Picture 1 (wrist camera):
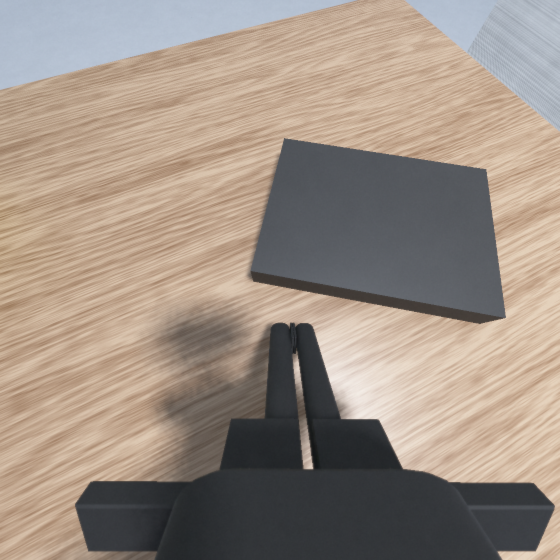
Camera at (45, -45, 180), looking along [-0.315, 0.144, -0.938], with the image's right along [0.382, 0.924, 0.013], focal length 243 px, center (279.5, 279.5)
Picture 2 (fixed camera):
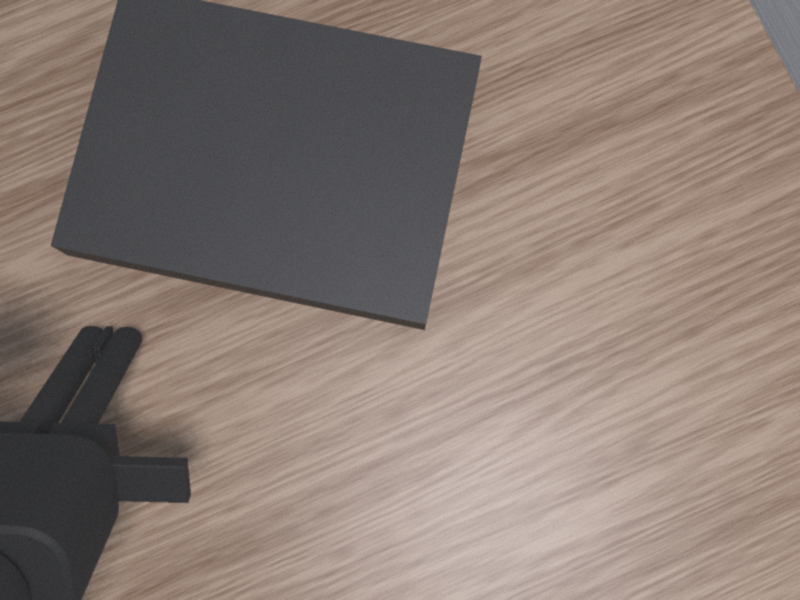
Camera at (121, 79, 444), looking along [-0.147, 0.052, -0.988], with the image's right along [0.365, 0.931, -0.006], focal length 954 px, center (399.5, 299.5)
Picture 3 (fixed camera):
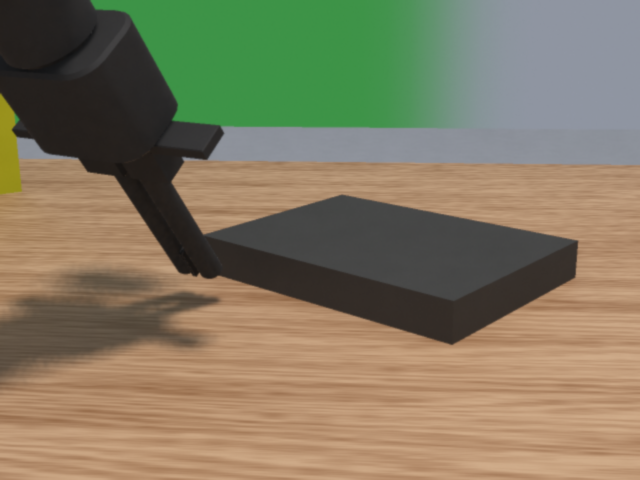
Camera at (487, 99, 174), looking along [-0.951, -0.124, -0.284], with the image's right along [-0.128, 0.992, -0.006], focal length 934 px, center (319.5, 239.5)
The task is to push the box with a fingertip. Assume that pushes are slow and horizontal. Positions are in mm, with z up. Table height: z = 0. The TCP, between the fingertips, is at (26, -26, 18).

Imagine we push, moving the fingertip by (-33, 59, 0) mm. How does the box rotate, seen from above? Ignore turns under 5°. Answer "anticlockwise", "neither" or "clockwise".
neither

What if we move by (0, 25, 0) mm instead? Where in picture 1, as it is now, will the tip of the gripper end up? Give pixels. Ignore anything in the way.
(326, 316)
